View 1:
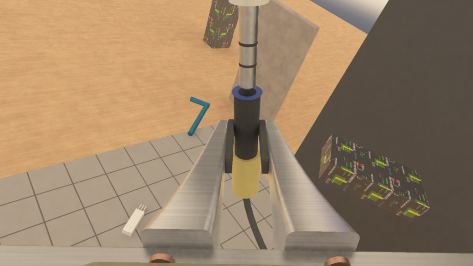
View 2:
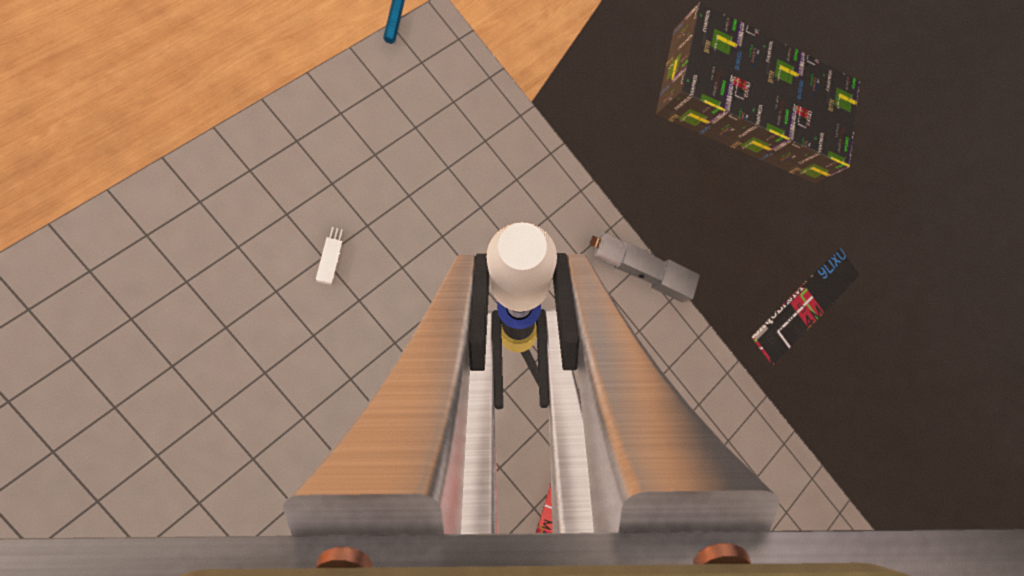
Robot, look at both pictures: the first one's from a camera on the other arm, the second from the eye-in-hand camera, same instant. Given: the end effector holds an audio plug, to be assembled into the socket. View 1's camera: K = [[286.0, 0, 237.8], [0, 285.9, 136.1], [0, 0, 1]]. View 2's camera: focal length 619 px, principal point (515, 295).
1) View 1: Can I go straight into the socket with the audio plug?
Yes. It's lined up and straight, so push it straight in.
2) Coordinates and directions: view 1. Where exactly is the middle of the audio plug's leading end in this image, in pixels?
(247, 86)
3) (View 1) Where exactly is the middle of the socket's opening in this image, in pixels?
(247, 91)
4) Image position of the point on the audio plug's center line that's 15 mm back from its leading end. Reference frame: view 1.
(248, 47)
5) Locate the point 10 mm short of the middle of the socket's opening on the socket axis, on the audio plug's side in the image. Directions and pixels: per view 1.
(247, 67)
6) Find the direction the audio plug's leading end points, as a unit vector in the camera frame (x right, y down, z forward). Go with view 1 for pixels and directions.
[0.00, 0.77, 0.64]
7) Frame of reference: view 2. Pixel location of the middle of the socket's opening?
(519, 307)
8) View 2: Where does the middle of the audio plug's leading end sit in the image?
(519, 306)
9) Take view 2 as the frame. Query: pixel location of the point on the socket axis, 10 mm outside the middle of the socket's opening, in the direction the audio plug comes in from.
(519, 300)
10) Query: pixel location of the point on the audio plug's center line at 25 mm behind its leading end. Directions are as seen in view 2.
(520, 287)
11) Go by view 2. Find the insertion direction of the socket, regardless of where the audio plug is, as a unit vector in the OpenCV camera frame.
[0.00, 0.19, 0.98]
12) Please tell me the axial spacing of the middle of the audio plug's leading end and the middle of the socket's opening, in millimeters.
2
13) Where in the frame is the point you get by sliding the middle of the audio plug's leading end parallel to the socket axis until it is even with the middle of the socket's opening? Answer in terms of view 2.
(519, 307)
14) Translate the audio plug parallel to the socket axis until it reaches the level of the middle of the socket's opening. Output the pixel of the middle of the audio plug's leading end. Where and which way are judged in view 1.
(247, 92)
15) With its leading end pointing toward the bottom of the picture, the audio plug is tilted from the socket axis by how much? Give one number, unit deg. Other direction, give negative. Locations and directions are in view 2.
0
